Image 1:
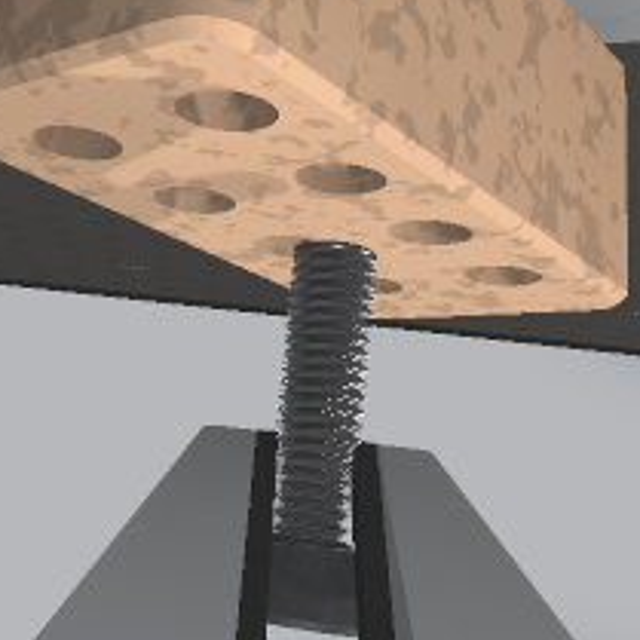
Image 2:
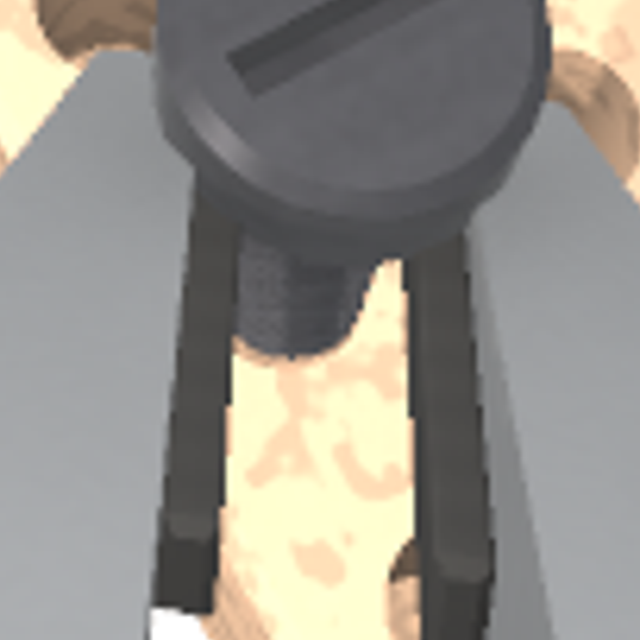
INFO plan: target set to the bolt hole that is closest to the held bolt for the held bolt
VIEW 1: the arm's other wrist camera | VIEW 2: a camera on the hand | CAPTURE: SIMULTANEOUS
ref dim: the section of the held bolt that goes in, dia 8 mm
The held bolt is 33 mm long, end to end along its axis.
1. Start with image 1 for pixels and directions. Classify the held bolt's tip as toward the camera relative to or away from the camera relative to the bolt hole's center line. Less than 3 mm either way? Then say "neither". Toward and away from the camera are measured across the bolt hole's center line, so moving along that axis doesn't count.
neither
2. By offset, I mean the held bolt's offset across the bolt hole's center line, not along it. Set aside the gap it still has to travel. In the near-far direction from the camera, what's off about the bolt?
It's too near the camera.
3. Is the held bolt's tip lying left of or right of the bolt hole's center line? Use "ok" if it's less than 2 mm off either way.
ok
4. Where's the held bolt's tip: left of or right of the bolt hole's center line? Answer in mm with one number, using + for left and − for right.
-0.1
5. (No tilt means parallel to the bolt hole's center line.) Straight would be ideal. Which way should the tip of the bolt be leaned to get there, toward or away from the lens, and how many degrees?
Away from the lens, 2°
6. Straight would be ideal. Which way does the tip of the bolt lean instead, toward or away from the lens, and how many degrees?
Toward the lens, 2°
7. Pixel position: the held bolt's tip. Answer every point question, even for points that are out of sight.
(335, 250)
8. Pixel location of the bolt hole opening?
(339, 179)
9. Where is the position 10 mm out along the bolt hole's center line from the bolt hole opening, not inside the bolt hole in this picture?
(332, 278)
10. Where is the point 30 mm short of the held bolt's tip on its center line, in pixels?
(303, 586)
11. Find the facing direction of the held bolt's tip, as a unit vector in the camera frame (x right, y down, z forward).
[0.14, -0.95, 0.26]
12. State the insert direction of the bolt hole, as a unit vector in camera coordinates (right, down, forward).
[0.13, -0.95, 0.30]
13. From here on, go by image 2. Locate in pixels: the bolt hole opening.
(280, 283)
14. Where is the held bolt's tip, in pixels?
(286, 283)
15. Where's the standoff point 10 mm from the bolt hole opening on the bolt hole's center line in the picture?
(291, 227)
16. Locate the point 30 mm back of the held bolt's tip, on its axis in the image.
(346, 46)
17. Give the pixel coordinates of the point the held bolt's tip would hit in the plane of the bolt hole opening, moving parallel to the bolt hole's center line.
(277, 324)
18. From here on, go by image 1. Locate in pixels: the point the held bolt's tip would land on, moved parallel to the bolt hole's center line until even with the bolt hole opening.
(341, 171)
